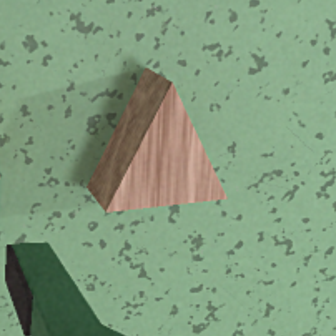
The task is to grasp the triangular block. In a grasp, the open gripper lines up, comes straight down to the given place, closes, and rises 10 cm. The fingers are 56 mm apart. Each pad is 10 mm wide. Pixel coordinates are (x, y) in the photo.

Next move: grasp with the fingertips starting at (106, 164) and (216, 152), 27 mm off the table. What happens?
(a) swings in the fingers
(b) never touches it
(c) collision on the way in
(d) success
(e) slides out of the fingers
d
